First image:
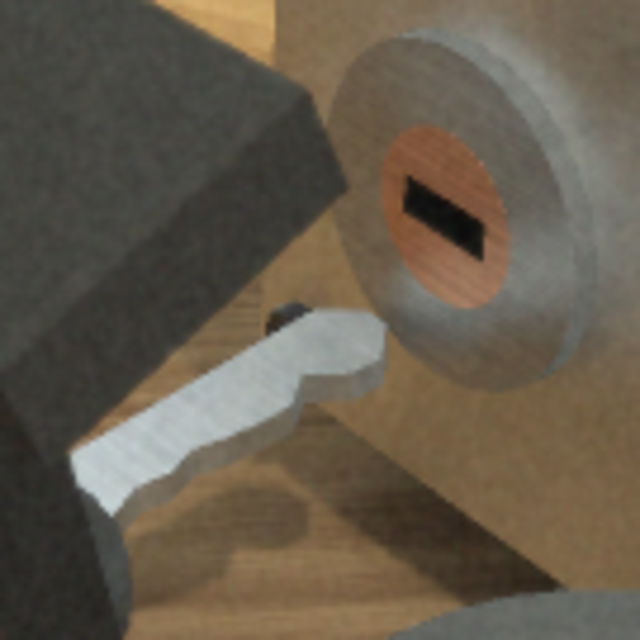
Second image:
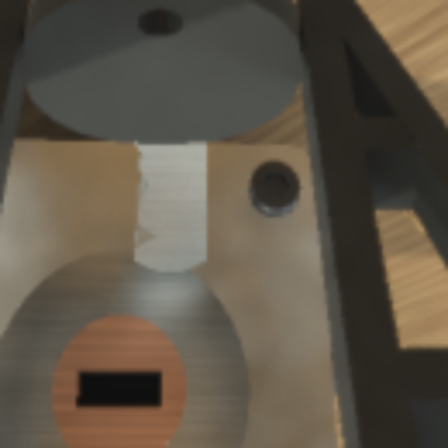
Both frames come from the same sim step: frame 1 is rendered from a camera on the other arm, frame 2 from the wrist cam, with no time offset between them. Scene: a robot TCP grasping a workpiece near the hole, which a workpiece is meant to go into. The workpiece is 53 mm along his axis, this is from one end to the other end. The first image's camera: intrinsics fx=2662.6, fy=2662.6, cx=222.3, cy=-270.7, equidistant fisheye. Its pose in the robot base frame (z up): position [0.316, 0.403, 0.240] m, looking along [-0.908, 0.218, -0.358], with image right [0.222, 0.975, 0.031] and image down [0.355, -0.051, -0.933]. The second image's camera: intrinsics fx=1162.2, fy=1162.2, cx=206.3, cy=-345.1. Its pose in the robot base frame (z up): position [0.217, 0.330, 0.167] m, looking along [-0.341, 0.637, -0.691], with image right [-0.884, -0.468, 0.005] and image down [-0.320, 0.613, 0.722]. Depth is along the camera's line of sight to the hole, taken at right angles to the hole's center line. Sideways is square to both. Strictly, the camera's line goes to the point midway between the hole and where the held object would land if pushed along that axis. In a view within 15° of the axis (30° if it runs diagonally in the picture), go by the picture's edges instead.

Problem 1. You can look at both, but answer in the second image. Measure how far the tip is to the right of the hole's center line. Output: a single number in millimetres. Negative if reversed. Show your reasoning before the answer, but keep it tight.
Tip at (170, 260), hole at (119, 389)
Gap along the axis ≈ 1.3 mm
Pushed straight in, it lands at (169, 263)
Its miss has a component of 46.2 px right
Scale that way ≈ 9.24 px/mm
Offset = 46.2 / 9.24 = 5.0 mm
Answer: 5.0

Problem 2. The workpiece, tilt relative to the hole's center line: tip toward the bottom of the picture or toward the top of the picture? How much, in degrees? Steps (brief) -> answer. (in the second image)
Tip at (170, 260)
30 mm back along its center line: (164, 115)
If it were straight, that would be at (182, 158)
The difference has a component of 43.1 px toward the top of the picture
At about 10.75 px/mm, that's 43.1 / 10.75 = 4.0 mm
Its tail end leans asin(4.0 / 30) = 8° that way, so its tip points toward the bottom of the picture
Answer: down, 8°

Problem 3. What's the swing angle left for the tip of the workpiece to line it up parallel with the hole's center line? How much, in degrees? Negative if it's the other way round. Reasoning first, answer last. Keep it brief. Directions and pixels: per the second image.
Tip at (170, 260)
30 mm back along its center line: (164, 115)
If it were straight, that would be at (182, 158)
The difference has a component of 17.8 px left
At about 10.65 px/mm, that's 17.8 / 10.65 = 1.7 mm
Its tail end leans asin(1.7 / 30) = 3° that way, so its tip points right
Answer: 3

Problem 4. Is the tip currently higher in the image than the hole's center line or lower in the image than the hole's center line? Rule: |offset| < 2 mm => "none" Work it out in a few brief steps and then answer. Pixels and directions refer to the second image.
Tip at (170, 260), hole at (119, 389)
Gap along the axis ≈ 1.3 mm
Pushed straight in, it lands at (169, 263)
Its miss has a component of 126.4 px toward the top of the picture
Scale that way ≈ 10.35 px/mm
Offset = 126.4 / 10.35 = 12.2 mm
Answer: higher

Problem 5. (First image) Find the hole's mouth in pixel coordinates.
(444, 217)

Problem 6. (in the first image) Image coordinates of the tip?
(375, 330)

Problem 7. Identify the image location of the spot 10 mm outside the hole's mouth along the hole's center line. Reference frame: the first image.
(338, 259)

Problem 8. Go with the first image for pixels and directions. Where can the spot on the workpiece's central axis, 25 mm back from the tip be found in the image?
(119, 486)

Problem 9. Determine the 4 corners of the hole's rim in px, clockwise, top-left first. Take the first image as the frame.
(406, 172), (486, 223), (482, 263), (403, 211)

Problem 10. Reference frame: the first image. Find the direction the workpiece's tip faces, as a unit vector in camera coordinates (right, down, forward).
[0.76, -0.33, 0.56]

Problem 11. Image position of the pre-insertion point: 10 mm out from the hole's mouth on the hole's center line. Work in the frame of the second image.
(119, 365)

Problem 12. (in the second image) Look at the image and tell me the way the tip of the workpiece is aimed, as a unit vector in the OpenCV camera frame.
[0.00, 0.78, 0.62]

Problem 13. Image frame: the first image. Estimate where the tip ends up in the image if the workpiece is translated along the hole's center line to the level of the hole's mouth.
(388, 324)

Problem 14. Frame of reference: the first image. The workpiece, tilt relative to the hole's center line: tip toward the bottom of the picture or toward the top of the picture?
up

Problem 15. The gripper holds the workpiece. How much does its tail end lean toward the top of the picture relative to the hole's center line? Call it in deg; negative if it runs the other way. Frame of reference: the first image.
-8
